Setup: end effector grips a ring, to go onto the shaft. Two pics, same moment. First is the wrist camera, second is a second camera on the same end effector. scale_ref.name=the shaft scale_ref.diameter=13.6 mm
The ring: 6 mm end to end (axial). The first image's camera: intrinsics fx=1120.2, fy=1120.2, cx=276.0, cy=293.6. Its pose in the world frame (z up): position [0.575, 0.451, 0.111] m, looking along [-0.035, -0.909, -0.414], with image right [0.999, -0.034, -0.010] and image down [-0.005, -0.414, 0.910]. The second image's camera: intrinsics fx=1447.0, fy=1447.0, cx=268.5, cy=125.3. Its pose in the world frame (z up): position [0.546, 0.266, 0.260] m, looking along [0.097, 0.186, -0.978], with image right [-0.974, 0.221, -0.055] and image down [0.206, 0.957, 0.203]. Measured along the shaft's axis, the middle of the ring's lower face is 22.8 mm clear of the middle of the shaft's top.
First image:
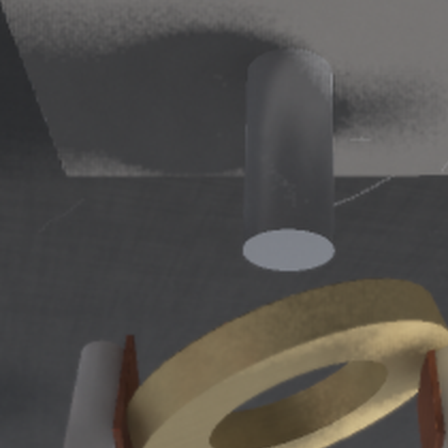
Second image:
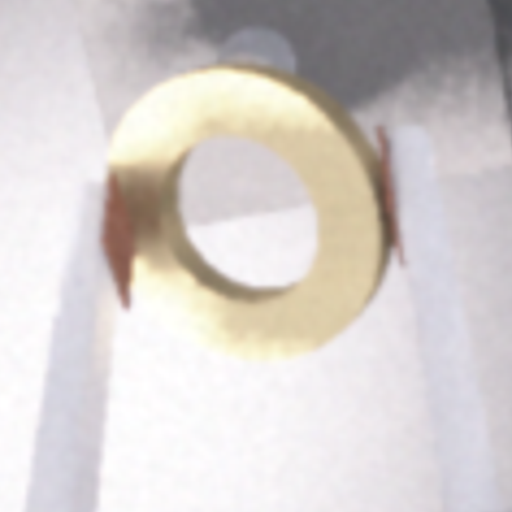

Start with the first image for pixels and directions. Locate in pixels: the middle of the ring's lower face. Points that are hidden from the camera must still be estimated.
[282, 367]
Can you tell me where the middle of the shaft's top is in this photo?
[288, 251]
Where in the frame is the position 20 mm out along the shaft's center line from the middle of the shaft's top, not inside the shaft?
[287, 378]
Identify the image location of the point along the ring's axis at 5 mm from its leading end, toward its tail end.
[296, 401]
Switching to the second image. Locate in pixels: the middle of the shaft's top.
[244, 97]
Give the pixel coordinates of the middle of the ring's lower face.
[254, 206]
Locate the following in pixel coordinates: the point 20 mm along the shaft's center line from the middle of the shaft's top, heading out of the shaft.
[234, 123]
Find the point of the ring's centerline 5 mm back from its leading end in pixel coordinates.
[239, 218]
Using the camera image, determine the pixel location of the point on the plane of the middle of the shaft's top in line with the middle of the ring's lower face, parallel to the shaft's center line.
[264, 169]
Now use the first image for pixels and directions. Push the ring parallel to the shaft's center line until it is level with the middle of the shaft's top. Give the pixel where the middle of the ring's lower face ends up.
[283, 211]
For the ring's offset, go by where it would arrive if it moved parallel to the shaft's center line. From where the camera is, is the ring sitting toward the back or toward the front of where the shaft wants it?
front
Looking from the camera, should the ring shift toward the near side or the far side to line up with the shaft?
Far side
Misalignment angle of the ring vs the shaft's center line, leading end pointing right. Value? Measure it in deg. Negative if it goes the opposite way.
-22.0
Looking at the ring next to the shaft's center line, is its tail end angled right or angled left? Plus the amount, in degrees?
Right, 22.0 degrees
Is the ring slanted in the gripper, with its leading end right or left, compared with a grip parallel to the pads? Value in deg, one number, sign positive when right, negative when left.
-22.0
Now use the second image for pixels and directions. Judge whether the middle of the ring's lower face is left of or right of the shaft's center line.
Right
